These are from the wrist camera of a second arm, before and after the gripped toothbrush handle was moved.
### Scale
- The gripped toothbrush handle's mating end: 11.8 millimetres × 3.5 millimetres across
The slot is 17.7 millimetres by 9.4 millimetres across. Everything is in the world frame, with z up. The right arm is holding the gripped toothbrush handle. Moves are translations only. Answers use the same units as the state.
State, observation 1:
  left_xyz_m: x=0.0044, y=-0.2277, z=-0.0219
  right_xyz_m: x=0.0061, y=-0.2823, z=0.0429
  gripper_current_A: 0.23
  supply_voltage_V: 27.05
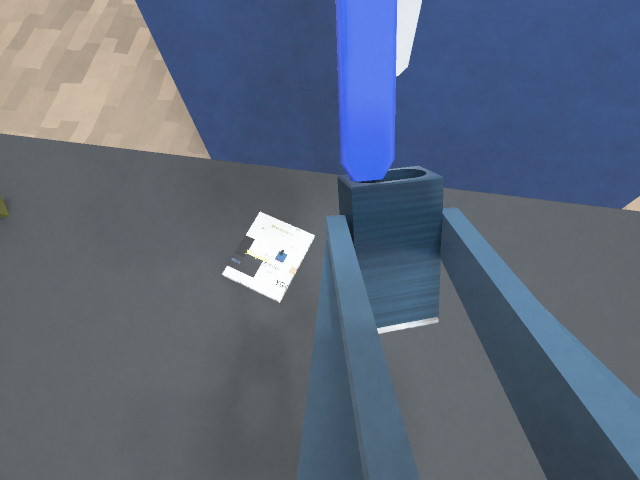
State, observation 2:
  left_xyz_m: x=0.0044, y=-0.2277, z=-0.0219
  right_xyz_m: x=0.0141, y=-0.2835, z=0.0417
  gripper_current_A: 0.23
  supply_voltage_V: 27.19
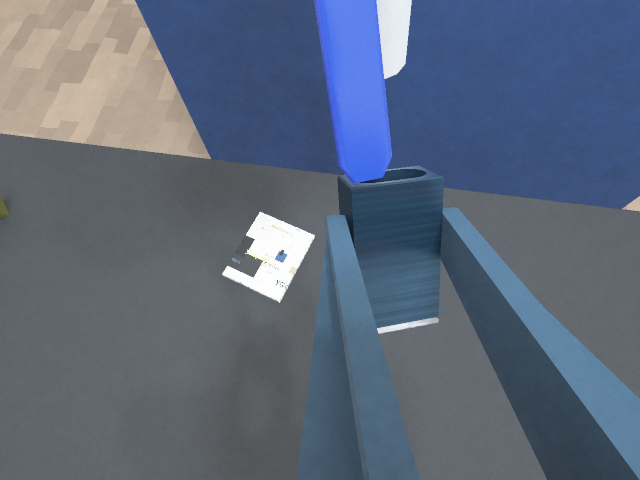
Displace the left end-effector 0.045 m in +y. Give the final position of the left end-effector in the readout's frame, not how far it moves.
x=0.0044, y=-0.1827, z=-0.0219
